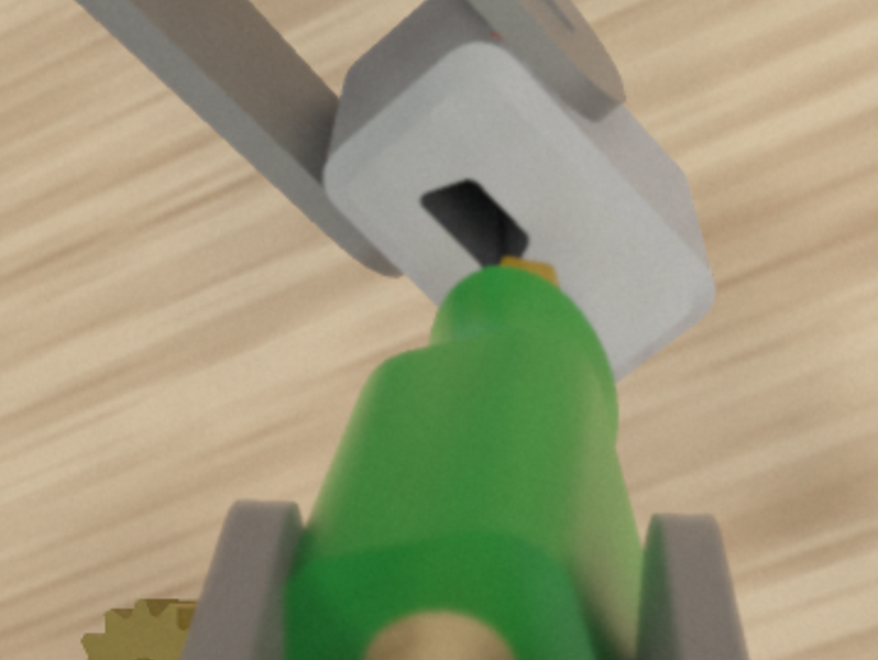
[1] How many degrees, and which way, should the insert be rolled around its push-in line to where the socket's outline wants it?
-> 26.2° counterclockwise.
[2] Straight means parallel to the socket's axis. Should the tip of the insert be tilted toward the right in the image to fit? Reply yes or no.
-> no
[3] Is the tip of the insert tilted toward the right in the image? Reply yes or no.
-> yes
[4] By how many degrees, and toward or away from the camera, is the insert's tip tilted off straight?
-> 5.9 degrees, away from the camera.
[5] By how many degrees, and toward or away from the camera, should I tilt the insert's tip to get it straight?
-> 5.9 degrees, toward the camera.
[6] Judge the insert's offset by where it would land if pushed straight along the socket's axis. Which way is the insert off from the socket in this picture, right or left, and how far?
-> Right, 5.2 mm
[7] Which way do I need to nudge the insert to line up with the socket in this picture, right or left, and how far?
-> Left, 5.2 mm
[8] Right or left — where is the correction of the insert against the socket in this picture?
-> Left
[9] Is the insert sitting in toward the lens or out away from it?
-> out
